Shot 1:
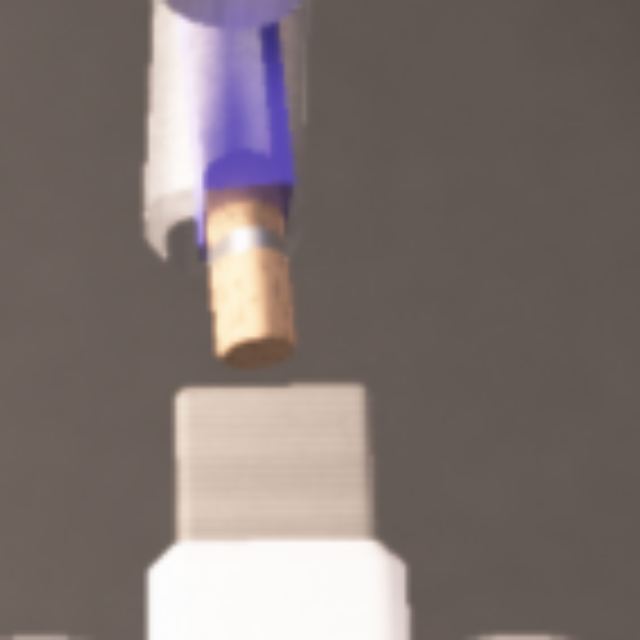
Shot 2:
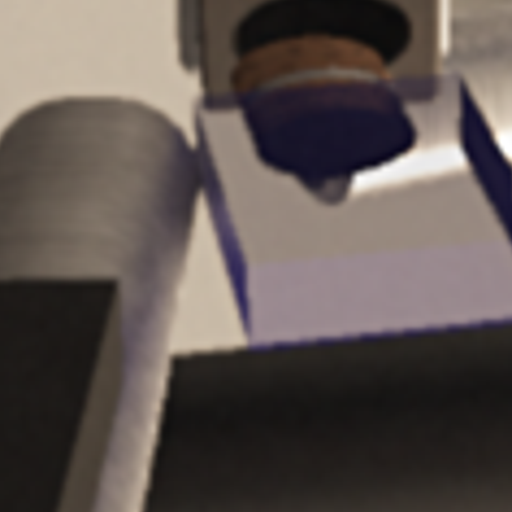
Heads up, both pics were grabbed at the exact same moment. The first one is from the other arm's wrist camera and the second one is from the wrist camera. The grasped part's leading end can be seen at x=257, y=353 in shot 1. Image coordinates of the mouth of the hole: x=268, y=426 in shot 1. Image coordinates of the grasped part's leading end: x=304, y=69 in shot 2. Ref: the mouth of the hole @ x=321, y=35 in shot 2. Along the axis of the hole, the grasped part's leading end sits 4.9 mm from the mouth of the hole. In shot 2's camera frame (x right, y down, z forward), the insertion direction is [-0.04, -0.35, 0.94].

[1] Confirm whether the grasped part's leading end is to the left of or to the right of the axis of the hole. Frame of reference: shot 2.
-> left
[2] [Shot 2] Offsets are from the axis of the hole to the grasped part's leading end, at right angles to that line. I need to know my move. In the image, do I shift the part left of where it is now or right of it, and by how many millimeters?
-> Right of it, 1 mm
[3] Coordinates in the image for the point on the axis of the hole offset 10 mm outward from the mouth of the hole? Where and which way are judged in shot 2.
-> x=332, y=90
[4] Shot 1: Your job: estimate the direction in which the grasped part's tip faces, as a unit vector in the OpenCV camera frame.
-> [0.09, 0.99, -0.09]
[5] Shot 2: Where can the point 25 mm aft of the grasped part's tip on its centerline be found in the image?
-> x=389, y=263
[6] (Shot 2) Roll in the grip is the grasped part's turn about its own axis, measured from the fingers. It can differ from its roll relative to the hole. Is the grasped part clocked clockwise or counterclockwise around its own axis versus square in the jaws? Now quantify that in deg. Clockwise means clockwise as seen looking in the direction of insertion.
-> clockwise, 1 degree
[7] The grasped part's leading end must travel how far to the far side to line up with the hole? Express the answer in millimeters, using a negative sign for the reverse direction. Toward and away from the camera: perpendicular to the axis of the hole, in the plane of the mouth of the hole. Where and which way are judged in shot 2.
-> 0
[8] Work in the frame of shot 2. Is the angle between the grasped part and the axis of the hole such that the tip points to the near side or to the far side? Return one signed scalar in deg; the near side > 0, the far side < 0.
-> 5
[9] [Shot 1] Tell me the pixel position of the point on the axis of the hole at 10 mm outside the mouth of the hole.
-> x=264, y=261
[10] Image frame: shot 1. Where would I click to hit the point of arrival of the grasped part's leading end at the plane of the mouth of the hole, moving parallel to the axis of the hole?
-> x=259, y=434
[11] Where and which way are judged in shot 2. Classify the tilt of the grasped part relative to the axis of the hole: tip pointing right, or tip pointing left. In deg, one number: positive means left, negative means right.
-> 6
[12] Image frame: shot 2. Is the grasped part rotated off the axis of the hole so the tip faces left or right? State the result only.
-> left
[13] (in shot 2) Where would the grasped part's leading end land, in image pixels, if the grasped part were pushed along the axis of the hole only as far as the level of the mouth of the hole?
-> x=299, y=43
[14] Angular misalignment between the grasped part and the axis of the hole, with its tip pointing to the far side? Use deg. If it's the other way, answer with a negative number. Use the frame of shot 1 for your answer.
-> 7
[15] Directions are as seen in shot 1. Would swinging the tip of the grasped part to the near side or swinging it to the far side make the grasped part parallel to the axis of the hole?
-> near side
